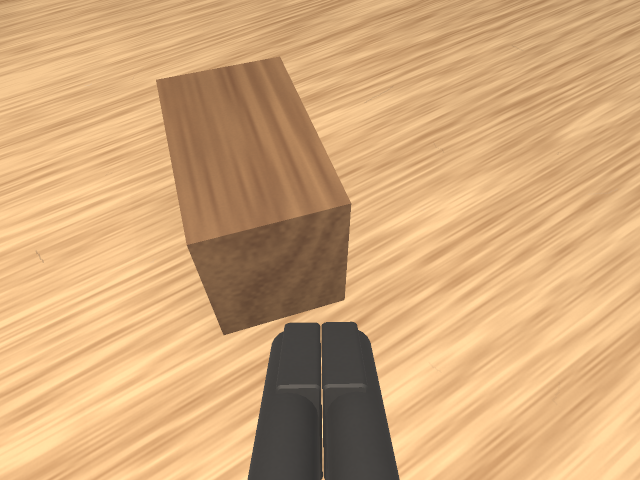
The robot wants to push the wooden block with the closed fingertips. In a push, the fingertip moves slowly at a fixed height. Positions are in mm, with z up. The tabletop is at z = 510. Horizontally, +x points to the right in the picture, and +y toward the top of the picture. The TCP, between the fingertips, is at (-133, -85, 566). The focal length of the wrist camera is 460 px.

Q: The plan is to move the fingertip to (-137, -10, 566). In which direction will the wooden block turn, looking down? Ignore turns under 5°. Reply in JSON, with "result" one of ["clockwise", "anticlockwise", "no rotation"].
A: {"result": "anticlockwise"}

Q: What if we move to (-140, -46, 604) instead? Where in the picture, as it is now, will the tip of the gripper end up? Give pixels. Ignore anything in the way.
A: (293, 153)

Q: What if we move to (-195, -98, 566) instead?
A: (70, 416)

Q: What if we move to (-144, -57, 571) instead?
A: (286, 264)

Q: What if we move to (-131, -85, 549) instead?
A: (328, 386)
